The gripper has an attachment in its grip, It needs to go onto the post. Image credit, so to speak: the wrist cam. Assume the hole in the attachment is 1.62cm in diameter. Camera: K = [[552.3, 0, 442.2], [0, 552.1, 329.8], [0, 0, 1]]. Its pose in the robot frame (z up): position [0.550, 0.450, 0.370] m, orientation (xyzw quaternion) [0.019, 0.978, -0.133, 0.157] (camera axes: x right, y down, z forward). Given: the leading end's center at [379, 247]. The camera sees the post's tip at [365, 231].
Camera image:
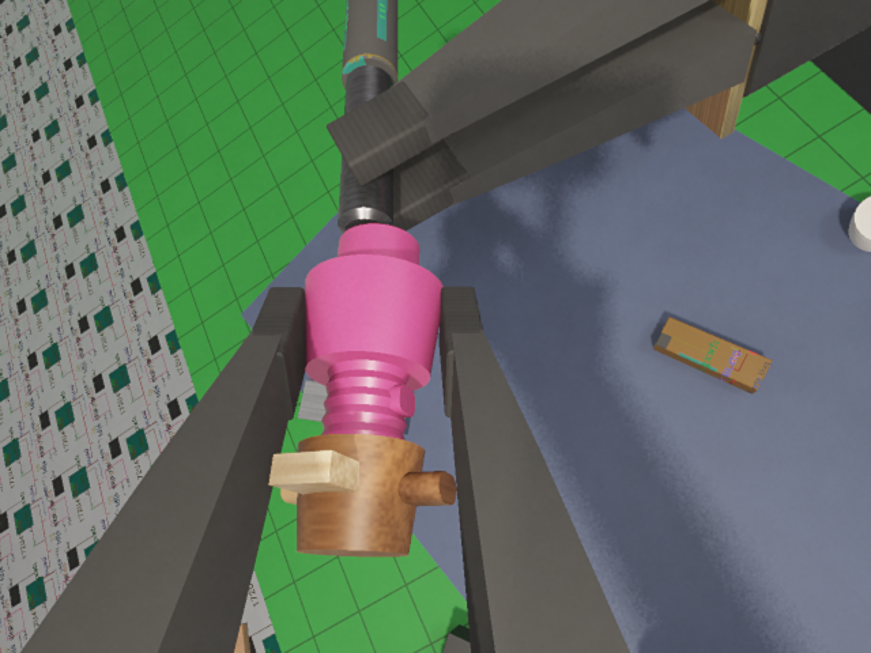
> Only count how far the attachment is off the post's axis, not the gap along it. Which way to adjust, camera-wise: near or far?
Near.
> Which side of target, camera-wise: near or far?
Far.
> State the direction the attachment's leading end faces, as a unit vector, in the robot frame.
[0.04, -0.98, -0.17]
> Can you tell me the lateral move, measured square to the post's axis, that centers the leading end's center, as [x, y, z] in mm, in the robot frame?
[2.2, -0.7, 4.7]
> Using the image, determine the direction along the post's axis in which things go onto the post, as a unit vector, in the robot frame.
[0.11, -0.98, -0.19]
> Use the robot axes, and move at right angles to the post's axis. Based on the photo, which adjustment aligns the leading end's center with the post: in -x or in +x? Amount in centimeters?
+x, 0.22 cm
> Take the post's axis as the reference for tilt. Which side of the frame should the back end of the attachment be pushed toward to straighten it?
Right
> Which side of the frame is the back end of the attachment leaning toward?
Left
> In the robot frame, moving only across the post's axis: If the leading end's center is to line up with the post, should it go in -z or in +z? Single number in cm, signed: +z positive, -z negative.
0.47
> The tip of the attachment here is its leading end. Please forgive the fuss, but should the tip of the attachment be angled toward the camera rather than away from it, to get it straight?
No
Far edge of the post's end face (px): [365, 244]
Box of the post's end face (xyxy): [344, 218, 386, 244]
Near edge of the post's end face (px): [365, 218]
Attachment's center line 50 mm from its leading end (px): [364, 421]
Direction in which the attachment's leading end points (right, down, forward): [0.02, -0.90, 0.43]
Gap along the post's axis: 0.25 cm
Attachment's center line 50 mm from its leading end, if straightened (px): [377, 419]
